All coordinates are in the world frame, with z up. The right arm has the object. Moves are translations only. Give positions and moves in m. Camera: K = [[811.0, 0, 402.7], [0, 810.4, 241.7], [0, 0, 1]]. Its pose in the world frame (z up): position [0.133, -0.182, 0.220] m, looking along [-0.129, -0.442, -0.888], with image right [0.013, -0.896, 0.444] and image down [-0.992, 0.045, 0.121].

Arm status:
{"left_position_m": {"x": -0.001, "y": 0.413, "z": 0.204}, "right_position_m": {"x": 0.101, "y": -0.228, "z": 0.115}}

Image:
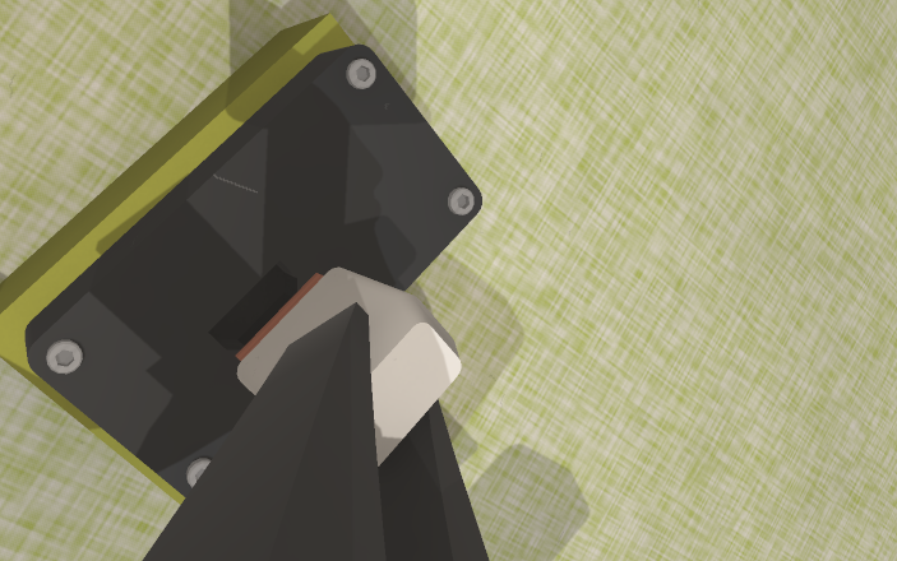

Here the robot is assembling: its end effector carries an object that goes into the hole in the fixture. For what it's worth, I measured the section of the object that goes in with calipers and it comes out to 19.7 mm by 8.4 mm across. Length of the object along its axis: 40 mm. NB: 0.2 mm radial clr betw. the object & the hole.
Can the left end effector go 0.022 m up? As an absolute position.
{"x": -0.001, "y": 0.413, "z": 0.226}
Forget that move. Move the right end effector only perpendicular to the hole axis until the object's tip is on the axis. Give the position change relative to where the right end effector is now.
{"x": -0.002, "y": -0.002, "z": 0.000}
